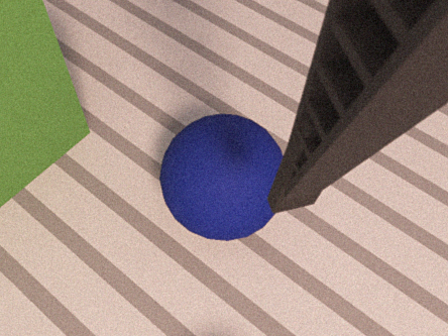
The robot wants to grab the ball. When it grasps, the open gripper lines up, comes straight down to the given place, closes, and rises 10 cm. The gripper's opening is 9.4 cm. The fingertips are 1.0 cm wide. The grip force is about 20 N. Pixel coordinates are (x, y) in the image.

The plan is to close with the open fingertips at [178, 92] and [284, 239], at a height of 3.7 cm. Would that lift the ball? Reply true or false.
true
